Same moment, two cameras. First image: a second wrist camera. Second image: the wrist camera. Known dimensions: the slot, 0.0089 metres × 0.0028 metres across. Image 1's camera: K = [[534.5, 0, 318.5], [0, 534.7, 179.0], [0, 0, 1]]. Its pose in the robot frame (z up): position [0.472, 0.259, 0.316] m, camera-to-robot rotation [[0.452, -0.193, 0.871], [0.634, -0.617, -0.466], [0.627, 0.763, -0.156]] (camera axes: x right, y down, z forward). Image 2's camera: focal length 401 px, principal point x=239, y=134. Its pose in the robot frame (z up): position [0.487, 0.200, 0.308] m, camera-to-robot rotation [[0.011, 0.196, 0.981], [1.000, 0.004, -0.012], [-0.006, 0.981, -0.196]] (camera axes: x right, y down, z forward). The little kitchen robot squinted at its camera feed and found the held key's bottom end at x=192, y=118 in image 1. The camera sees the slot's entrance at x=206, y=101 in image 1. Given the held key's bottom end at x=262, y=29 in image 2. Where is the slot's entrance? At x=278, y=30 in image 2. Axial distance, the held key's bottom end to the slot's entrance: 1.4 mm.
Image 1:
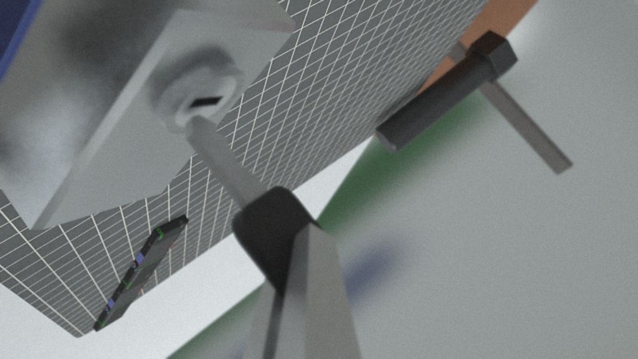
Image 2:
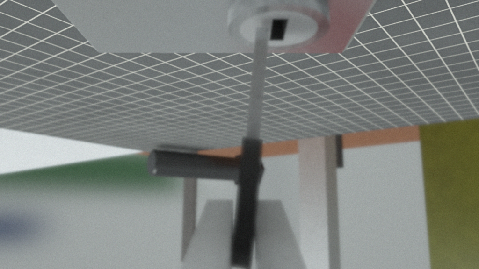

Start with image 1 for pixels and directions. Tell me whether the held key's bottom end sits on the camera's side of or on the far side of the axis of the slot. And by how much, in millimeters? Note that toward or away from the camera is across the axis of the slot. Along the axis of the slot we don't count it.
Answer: 0.7 mm to the camera's side
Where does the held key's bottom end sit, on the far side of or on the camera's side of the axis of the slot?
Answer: Camera's side
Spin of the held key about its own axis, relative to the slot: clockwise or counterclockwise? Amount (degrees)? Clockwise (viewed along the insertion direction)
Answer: 0°
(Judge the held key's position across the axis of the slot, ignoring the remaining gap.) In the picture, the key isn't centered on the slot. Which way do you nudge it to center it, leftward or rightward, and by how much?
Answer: Rightward, 4.2 mm
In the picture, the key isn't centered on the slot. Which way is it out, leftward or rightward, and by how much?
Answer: Leftward, 4.2 mm
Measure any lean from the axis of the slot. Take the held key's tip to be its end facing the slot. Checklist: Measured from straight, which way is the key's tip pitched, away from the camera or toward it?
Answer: The tip is pitched 9° toward the camera.
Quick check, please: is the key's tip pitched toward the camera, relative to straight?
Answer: Yes
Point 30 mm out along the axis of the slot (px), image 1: x=302, y=221
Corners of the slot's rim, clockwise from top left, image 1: x=195, y=98, x=224, y=95, x=216, y=105, x=187, y=108
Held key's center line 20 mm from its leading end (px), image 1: x=256, y=200
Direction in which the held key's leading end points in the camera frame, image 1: [-0.62, -0.79, 0.01]
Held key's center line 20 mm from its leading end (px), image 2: x=252, y=141
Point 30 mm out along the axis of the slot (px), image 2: x=280, y=193
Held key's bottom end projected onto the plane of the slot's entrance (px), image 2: x=262, y=22
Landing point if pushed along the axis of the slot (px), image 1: x=188, y=113
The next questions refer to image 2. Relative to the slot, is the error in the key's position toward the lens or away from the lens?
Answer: Toward the lens
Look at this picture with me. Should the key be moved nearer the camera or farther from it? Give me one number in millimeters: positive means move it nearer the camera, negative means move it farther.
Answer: -3.1 mm
